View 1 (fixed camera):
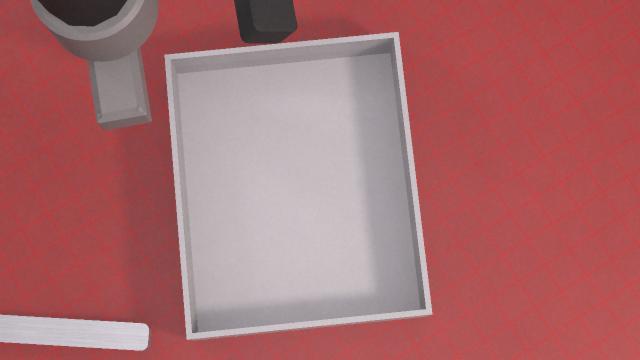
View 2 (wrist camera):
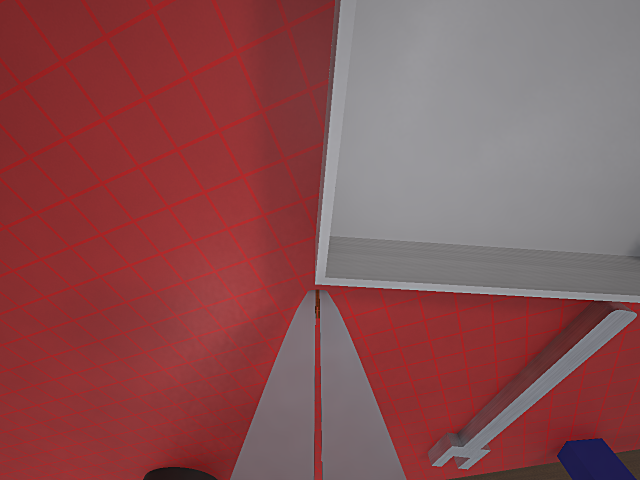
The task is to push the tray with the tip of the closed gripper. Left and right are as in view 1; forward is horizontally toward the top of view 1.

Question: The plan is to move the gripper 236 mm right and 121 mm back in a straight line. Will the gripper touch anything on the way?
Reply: Yes.
